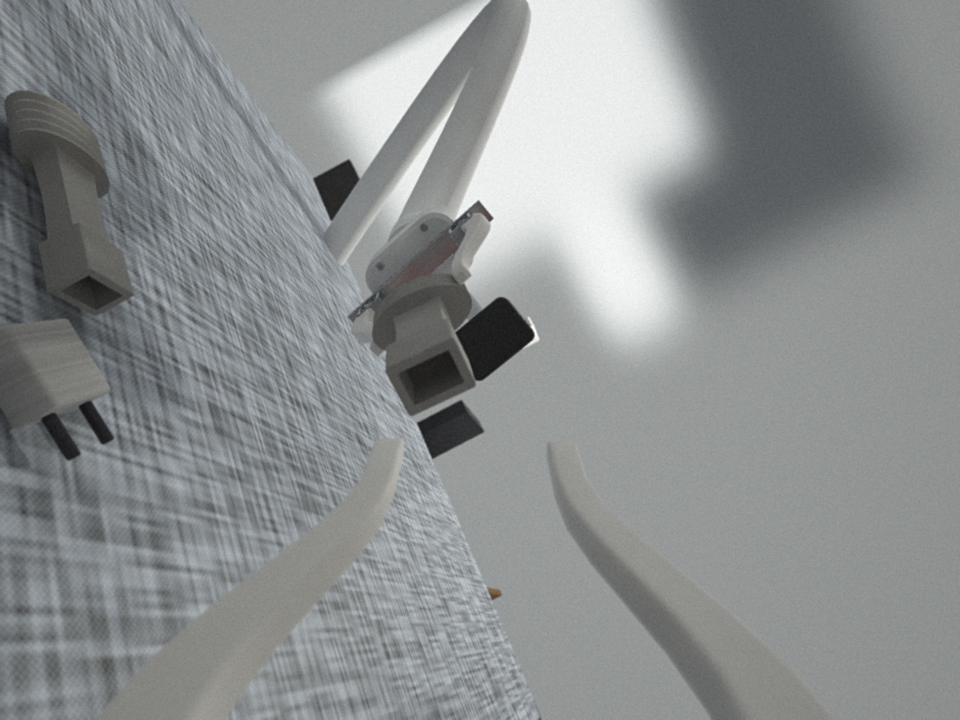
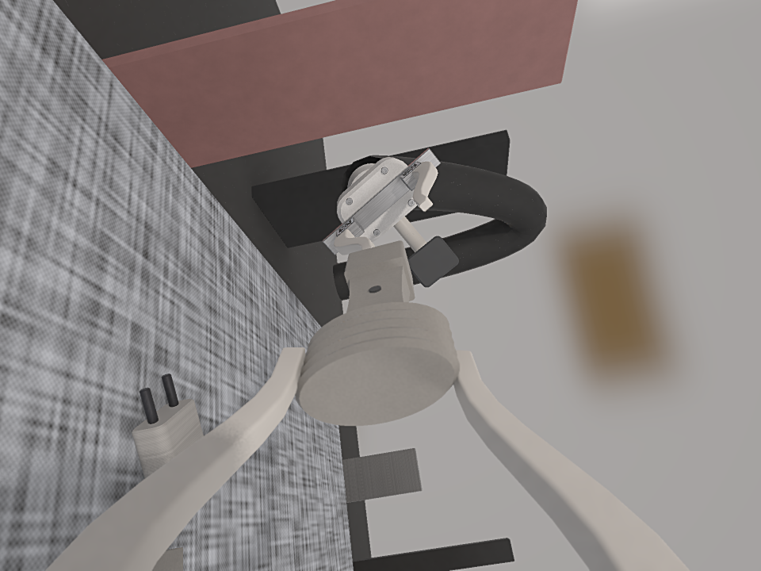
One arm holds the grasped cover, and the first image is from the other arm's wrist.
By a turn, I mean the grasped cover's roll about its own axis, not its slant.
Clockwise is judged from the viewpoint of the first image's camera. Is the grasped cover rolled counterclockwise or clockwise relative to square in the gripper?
clockwise
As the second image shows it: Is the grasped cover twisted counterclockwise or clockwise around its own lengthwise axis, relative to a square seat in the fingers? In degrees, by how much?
counterclockwise, 16°
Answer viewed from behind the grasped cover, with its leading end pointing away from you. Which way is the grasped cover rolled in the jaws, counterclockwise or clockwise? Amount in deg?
counterclockwise, 16°
